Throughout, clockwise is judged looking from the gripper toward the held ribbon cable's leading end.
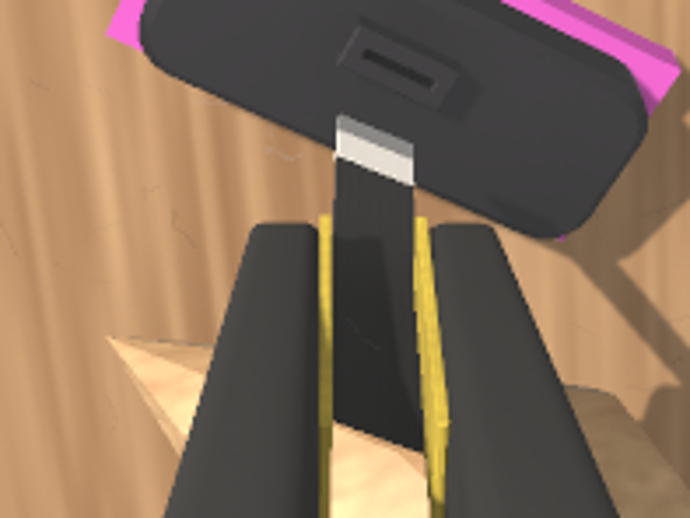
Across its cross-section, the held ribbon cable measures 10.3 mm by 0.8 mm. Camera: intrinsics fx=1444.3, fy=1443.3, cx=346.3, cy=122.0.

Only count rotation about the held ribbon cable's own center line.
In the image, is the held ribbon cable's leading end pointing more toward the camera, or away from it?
away
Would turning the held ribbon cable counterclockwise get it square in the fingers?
yes
